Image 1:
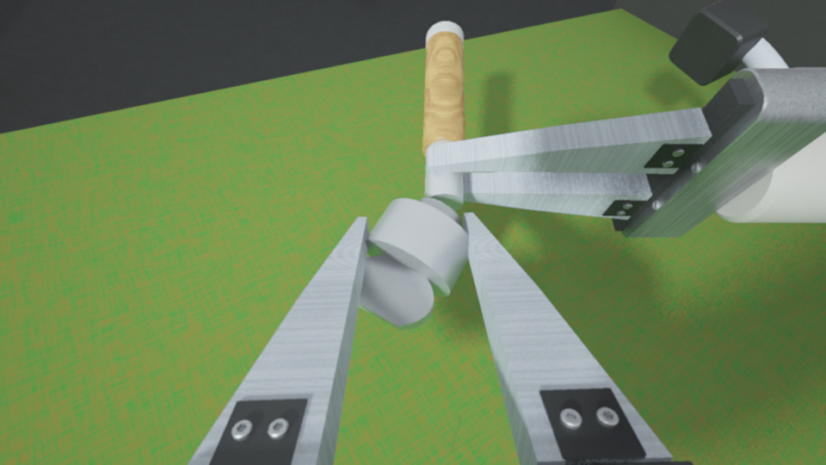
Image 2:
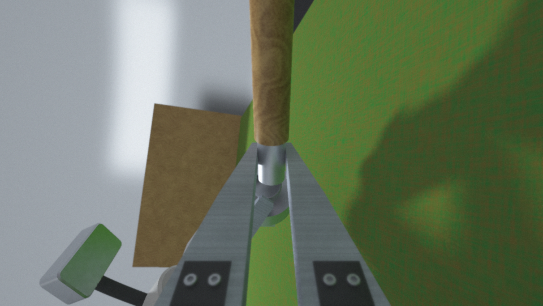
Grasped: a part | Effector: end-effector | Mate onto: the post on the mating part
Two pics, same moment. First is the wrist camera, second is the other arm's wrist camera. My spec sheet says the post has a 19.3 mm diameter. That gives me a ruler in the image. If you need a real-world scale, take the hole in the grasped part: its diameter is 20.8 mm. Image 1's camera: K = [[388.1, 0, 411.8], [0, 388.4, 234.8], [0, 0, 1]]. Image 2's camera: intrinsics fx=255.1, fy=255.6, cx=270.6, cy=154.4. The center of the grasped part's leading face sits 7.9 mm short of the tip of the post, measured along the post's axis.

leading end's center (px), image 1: (439, 213)
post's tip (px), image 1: (443, 204)
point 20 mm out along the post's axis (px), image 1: (443, 240)
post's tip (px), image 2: (271, 177)
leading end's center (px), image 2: (266, 184)
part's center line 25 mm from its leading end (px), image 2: (266, 196)
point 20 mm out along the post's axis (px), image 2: (271, 198)
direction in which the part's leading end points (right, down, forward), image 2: [-0.01, -0.53, -0.85]
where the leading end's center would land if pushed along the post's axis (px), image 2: (265, 175)
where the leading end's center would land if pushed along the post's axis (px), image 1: (439, 199)

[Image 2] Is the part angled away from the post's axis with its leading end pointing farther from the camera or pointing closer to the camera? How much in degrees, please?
closer, 27°

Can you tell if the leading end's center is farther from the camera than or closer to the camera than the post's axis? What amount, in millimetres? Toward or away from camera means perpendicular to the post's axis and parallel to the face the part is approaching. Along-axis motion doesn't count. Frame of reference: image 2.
farther, 2 mm

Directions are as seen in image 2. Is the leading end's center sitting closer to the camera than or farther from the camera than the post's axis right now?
farther

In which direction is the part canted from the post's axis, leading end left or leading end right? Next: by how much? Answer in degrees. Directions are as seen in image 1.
right, 27°

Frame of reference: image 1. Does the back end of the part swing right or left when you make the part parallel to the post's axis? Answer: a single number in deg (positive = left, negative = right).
-27
